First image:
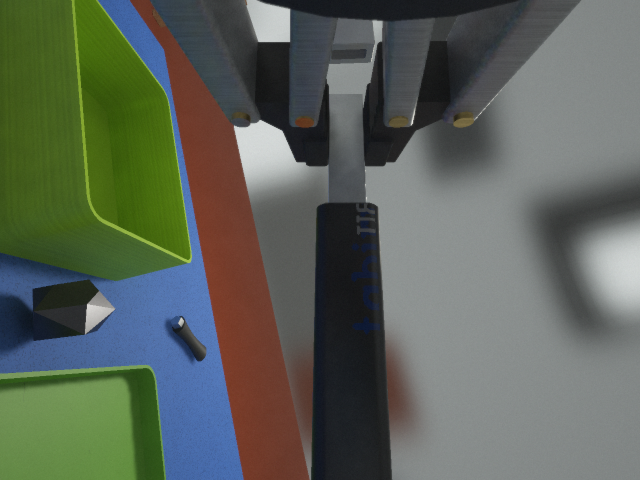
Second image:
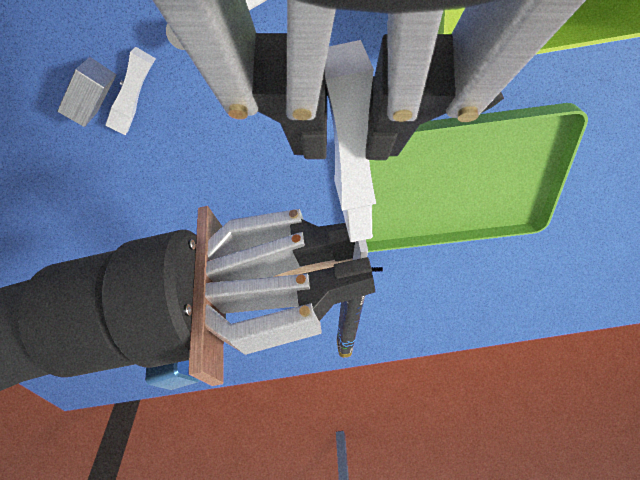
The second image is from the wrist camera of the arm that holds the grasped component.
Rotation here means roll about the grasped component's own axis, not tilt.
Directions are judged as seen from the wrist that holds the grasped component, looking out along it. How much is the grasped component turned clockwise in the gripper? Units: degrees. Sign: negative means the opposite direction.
-10

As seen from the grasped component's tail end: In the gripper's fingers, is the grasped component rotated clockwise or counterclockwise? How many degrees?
10 degrees counterclockwise

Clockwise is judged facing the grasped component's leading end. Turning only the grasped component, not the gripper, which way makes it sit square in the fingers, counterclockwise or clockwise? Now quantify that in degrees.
10 degrees counterclockwise
